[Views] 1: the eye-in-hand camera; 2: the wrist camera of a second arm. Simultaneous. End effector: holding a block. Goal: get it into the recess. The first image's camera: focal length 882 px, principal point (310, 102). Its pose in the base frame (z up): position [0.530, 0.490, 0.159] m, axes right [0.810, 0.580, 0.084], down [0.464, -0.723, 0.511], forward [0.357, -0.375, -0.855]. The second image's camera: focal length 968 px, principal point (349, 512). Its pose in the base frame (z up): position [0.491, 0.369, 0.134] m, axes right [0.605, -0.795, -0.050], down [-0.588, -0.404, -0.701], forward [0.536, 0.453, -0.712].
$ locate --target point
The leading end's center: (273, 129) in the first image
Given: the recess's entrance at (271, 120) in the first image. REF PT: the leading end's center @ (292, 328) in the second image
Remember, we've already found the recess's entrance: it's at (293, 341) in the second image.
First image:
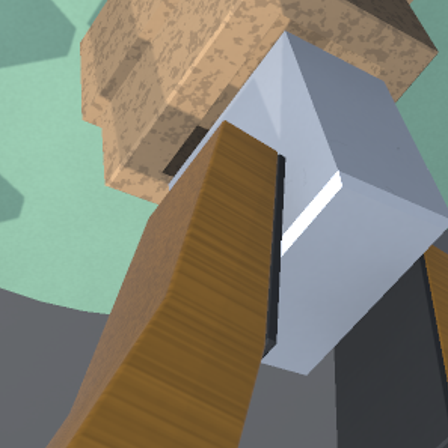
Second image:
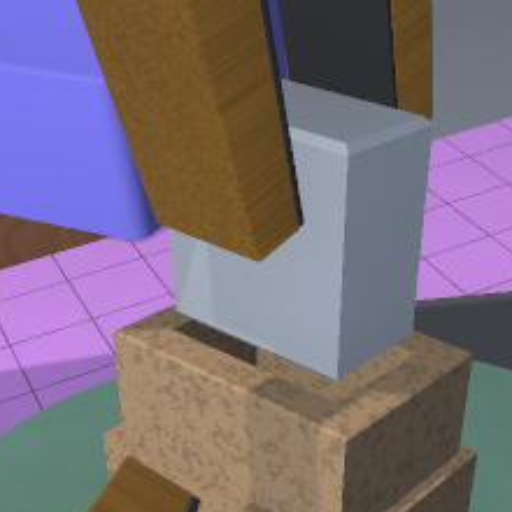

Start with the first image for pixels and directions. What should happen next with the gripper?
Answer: It's lined up and straight, so guide it straight in.
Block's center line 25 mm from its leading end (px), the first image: (316, 268)
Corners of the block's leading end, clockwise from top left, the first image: (285, 35), (372, 79), (263, 210), (177, 177)
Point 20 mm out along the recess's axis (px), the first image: (304, 224)
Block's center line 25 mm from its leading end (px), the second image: (296, 132)
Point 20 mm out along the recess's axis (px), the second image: (295, 191)
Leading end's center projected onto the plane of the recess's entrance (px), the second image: (292, 341)
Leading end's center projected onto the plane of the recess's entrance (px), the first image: (271, 120)
